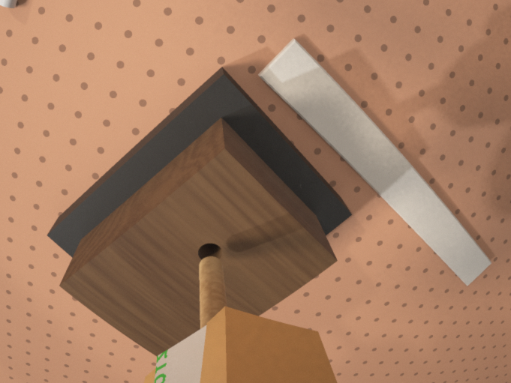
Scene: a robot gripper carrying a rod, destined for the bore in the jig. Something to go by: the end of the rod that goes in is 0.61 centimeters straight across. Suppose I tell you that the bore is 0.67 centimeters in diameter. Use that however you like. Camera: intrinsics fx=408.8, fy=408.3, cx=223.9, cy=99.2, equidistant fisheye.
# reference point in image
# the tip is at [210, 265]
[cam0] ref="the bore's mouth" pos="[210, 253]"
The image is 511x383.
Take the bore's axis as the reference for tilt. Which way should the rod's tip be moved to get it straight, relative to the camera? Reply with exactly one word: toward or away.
toward
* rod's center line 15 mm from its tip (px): [213, 301]
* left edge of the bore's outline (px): [197, 253]
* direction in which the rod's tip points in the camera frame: [-0.06, -0.19, 0.98]
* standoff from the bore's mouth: 6.2 mm
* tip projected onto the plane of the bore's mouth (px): [210, 252]
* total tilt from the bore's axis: 3°
